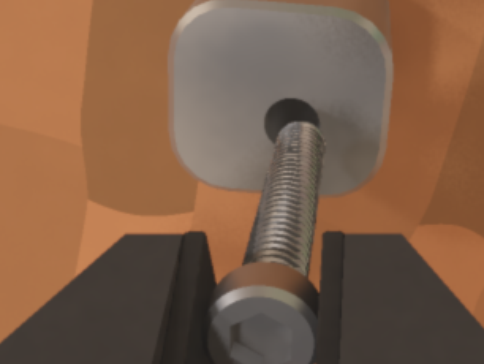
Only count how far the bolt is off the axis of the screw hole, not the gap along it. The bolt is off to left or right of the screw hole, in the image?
Right

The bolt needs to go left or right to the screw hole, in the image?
Left
